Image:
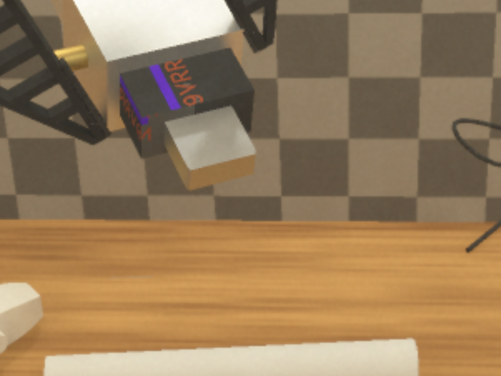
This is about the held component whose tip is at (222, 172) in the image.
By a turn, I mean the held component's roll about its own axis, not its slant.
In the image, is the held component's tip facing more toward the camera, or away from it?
Toward

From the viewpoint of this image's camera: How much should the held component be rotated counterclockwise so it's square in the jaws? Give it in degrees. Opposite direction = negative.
25.5

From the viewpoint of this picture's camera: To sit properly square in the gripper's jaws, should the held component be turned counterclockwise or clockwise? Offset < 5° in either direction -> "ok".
Counterclockwise
